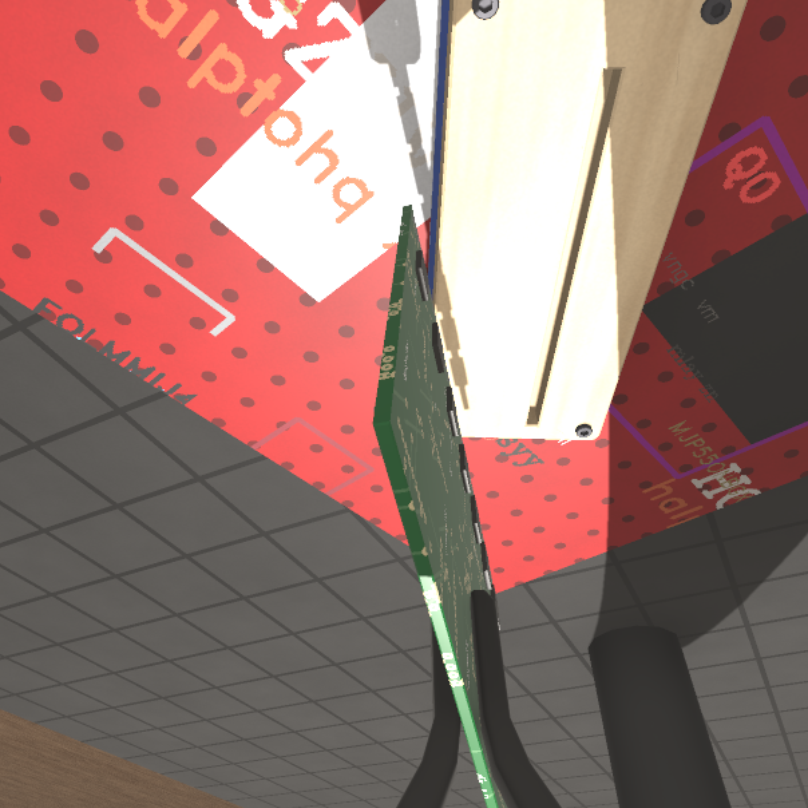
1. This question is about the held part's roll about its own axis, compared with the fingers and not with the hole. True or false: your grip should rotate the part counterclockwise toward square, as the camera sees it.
False
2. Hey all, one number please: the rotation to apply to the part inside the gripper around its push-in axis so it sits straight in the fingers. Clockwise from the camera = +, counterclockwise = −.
13°
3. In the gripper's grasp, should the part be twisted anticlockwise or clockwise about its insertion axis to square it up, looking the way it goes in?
Clockwise
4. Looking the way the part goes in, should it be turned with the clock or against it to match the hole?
With it
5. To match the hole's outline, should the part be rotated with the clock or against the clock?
with
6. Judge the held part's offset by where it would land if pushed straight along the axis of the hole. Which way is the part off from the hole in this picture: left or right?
left
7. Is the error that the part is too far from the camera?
Yes
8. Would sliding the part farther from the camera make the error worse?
Yes
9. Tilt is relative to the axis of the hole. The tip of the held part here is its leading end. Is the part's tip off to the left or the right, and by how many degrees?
The left, 2°
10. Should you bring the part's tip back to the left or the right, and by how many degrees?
The right, 2°
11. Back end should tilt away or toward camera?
away
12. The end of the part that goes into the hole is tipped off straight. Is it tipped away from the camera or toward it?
away
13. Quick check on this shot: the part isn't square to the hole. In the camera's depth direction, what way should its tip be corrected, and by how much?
Toward the camera, 11°
